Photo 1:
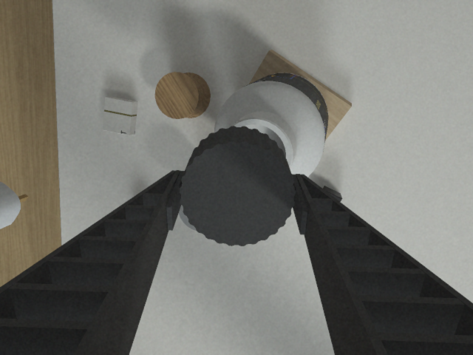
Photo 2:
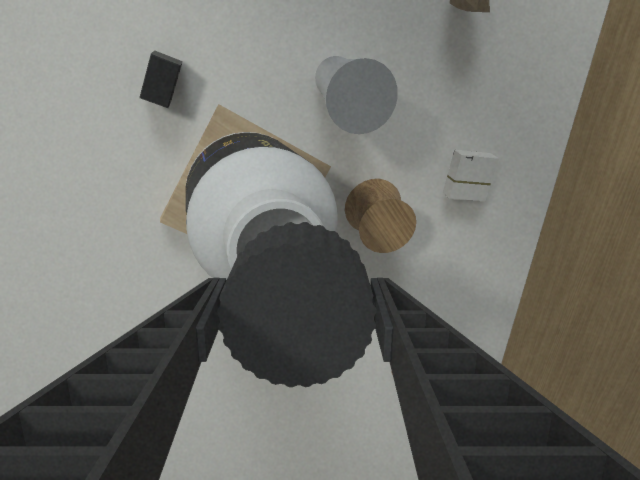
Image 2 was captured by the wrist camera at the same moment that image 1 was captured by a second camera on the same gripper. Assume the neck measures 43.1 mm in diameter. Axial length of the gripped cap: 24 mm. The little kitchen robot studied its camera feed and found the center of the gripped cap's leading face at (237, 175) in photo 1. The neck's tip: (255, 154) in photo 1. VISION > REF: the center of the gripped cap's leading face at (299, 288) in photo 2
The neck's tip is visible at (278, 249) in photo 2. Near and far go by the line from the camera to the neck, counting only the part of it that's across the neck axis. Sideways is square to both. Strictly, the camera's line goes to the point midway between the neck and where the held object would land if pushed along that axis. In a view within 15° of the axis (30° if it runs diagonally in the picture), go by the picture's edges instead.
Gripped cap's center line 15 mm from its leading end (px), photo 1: (237, 188)
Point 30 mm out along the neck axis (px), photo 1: (242, 172)
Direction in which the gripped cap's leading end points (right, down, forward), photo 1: [0.03, -0.40, 0.92]
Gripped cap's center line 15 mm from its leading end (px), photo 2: (297, 306)
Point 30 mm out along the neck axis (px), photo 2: (293, 276)
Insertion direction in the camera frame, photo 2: [-0.25, -0.32, 0.91]
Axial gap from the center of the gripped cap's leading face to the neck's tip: 38 mm
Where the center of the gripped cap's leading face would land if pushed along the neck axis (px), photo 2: (278, 251)
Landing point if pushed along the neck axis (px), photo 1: (255, 152)

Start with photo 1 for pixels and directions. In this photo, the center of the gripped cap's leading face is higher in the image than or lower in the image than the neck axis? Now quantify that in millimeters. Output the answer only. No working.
1 mm higher

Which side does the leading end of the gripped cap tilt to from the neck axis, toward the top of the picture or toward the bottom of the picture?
Up

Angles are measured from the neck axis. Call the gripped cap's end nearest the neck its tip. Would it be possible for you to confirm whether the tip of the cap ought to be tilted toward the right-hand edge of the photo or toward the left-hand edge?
It ought to be tilted toward the right-hand edge.

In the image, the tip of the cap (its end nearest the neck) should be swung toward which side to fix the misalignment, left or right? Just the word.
right
